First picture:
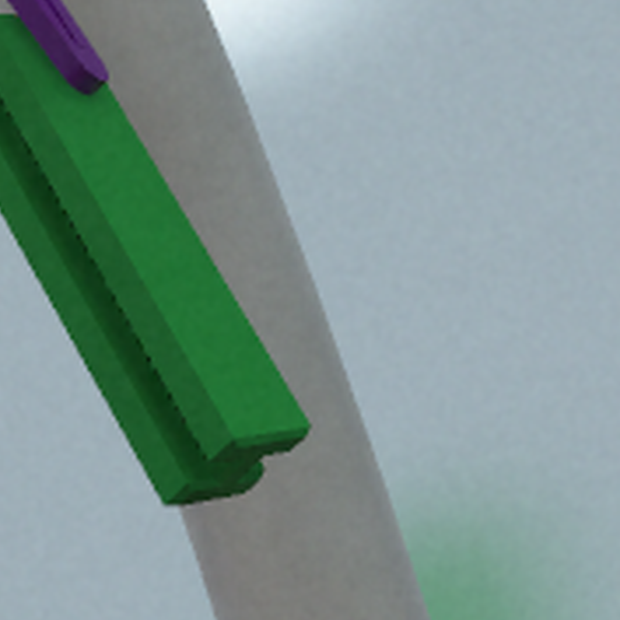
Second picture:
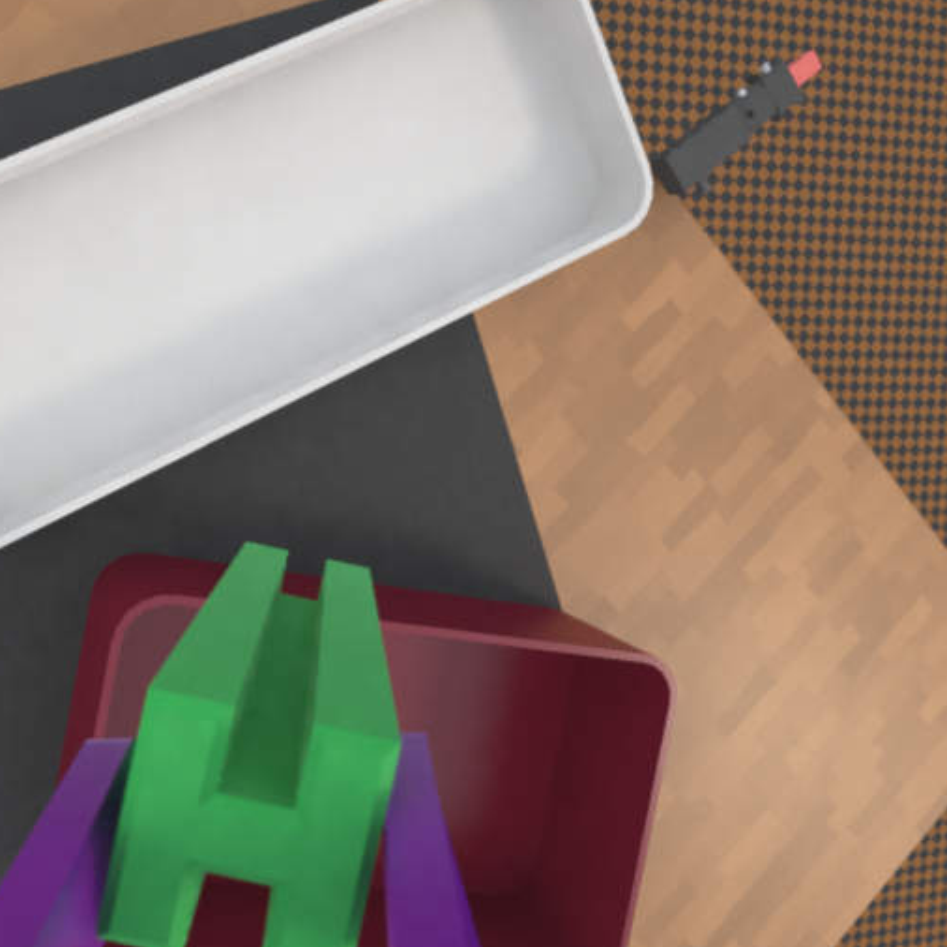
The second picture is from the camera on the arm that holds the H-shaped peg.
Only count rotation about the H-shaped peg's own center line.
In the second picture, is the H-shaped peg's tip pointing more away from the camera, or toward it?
Away
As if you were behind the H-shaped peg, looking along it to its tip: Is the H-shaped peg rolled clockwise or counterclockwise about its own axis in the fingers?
Clockwise
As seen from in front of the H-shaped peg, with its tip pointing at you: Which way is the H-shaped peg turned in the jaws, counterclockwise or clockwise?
Counterclockwise
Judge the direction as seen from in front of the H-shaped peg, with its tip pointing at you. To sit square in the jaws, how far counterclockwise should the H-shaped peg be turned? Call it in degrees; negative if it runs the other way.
-13.8
